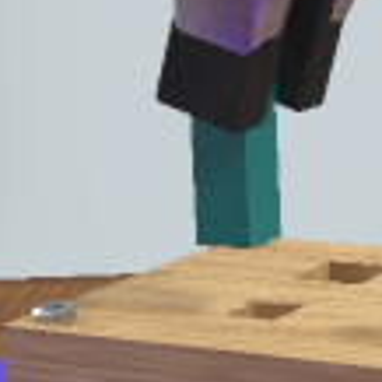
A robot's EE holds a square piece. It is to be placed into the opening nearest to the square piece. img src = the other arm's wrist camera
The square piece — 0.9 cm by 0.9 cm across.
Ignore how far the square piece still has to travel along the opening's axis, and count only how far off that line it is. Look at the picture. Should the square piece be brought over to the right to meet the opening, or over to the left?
right
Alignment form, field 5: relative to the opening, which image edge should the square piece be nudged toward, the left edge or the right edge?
Right edge
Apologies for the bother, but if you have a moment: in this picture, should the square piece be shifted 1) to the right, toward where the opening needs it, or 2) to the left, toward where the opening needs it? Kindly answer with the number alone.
1
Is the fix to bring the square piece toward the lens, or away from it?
Away from the lens, 3.2 mm.
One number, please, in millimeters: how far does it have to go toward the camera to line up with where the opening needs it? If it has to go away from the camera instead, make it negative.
-3.2 mm
